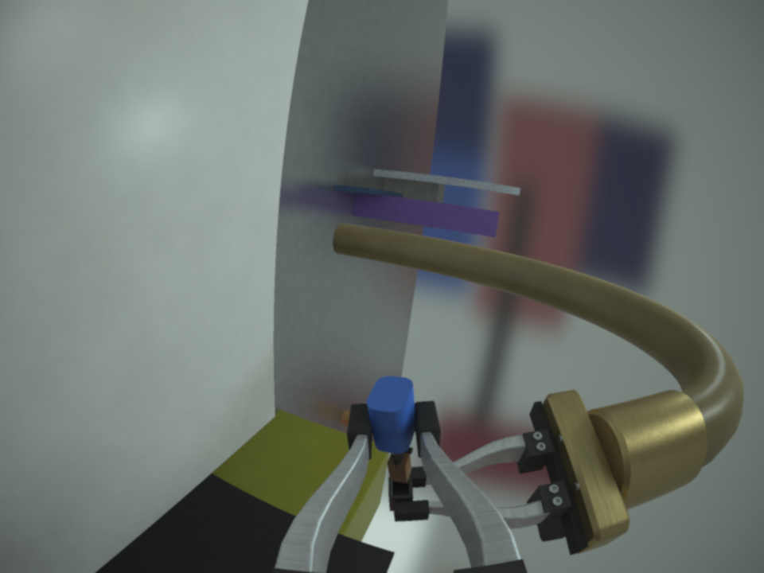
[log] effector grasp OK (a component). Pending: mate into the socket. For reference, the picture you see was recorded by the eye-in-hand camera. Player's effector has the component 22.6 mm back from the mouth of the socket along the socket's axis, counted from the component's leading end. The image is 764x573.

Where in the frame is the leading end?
(400, 475)
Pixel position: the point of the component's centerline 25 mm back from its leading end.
(396, 444)
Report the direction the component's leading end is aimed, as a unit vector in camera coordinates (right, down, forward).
[0.11, 0.91, 0.40]
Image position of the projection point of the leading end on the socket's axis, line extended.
(400, 470)
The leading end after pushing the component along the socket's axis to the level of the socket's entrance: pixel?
(400, 491)
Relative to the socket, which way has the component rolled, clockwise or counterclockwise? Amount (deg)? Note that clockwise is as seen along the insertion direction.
18° clockwise
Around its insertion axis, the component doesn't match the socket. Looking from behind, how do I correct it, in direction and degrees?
Counter-clockwise by 18°
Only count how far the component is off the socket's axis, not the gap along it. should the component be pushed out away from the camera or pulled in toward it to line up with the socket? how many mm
pushed out away from the camera, 3 mm
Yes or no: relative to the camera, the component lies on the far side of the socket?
No
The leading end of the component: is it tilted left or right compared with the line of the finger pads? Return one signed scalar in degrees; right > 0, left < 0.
4
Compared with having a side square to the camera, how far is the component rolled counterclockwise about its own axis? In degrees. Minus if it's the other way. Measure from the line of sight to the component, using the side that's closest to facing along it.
-22
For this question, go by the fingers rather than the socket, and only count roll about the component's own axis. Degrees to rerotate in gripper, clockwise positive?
-18°
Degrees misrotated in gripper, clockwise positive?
+18°
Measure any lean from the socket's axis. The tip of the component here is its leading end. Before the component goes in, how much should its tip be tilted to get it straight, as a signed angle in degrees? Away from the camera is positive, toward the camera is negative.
+11°
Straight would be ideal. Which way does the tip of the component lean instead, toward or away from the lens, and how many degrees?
Toward the lens, 11°
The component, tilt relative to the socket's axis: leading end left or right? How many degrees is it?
4° right
